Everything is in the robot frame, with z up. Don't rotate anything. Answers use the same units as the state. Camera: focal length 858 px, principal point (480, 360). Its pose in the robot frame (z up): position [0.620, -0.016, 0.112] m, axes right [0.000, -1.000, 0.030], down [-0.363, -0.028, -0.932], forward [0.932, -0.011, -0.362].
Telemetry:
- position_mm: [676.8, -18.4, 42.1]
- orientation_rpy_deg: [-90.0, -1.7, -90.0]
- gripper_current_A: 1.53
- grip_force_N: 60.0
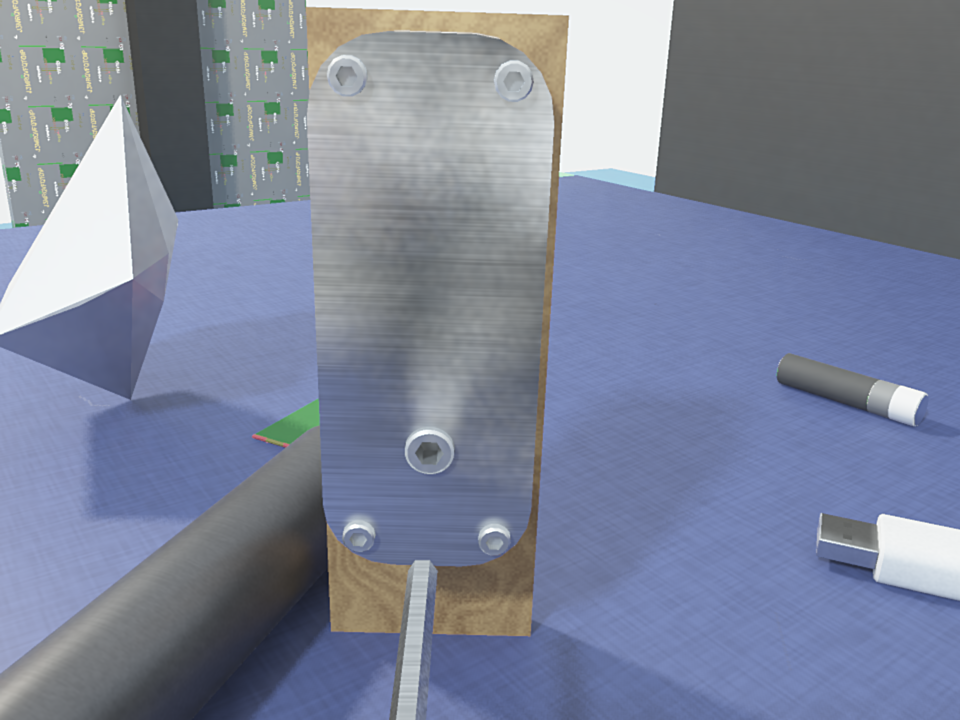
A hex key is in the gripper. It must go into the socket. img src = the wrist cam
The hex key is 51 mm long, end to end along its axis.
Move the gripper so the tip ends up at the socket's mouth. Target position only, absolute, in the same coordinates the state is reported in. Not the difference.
[695.2, -18.2, 49.7]
